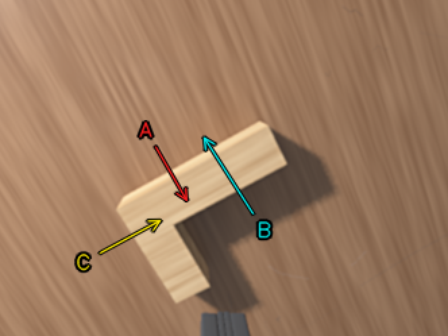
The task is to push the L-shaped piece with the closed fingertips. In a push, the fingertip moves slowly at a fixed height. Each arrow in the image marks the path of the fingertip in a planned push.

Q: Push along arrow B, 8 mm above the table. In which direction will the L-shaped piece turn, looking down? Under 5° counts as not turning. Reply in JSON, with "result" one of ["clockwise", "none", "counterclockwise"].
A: {"result": "counterclockwise"}
